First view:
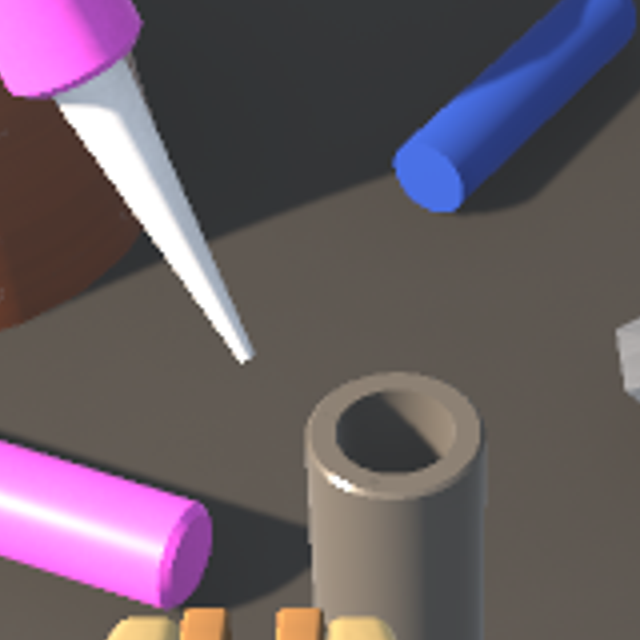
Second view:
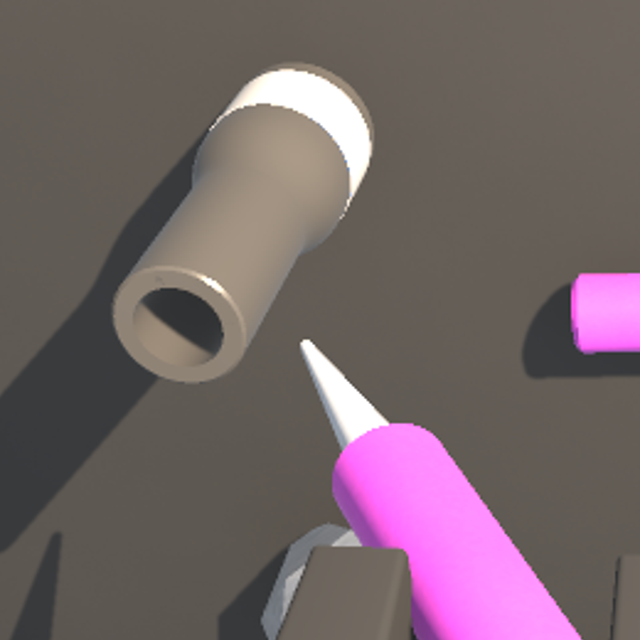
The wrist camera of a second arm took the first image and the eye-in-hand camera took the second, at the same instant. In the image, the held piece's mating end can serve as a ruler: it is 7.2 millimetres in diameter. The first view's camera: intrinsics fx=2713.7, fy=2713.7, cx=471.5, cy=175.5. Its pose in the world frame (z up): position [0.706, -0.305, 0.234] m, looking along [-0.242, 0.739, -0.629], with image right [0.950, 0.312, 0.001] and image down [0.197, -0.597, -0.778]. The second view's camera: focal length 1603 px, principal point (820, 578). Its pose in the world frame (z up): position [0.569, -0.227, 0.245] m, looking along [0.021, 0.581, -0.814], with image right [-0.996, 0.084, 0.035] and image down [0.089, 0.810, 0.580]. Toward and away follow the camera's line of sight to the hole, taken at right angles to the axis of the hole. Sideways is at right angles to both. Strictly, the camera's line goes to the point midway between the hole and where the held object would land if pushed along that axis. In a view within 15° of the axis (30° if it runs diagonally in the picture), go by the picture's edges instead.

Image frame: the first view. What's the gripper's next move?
Swing the held piece's back end 23.7° right and 15.8° towards the camera, pivoting on its tip. Move the held piece 12.8 mm right and 8.6 mm towards the camera. Then push it straight in.
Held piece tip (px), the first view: (246, 356)
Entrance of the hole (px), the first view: (395, 431)
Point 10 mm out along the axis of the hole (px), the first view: (393, 346)
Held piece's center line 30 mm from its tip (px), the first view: (87, 74)
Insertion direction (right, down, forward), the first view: [0.00, 0.78, 0.63]
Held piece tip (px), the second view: (305, 346)
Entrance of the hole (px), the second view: (178, 327)
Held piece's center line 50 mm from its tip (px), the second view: (448, 563)
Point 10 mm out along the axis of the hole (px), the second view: (153, 367)
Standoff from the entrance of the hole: 1.8 mm
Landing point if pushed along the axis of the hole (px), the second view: (309, 339)
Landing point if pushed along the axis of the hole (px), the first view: (247, 371)
